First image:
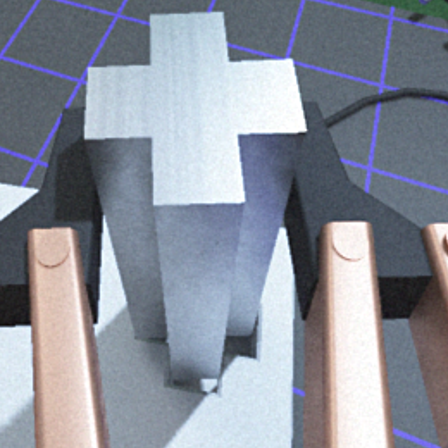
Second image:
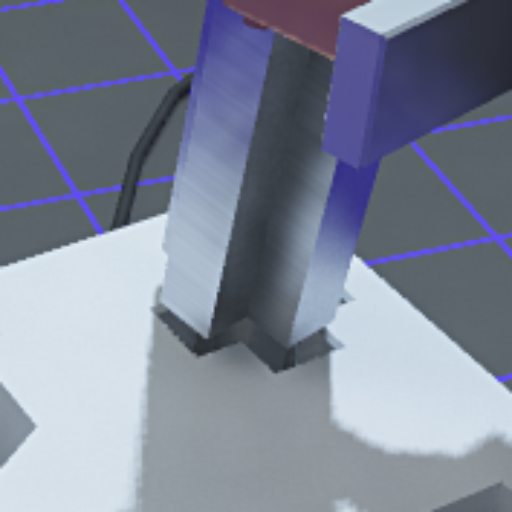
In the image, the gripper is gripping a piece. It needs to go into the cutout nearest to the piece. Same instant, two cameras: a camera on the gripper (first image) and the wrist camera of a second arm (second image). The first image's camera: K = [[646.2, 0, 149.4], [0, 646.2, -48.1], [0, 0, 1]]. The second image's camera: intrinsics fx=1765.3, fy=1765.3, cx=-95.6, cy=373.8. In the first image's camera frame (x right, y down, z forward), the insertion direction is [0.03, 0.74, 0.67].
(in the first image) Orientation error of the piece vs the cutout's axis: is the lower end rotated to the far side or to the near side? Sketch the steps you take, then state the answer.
Lower end at (192, 312)
50 mm back along its center line: (192, 244)
If it were straight, that would be at (194, 224)
The difference has a component of 19.4 px to the near side
At about 4.87 px/mm, that's 19.4 / 4.87 = 4.0 mm
Its rear end leans asin(4.0 / 50) = 5° that way, so its lower end points to the far side
=> far side
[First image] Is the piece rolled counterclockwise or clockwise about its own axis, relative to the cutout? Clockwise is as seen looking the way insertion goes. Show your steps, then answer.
Across its lower end, its midline runs from (135, 314) to (248, 311)
Matched to the cutout, that would run from (136, 302) to (249, 322)
So it's rolled about 11° counterclockwise
=> counterclockwise
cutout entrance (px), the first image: (199, 320)
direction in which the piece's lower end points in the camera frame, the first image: [0.05, 0.68, 0.73]
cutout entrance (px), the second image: (252, 304)
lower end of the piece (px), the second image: (246, 284)
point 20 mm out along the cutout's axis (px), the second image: (268, 208)
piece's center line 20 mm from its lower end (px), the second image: (268, 191)
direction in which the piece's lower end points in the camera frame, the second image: [-0.03, 0.69, 0.72]
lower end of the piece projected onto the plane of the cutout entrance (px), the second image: (242, 307)
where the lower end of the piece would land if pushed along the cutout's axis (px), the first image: (192, 319)
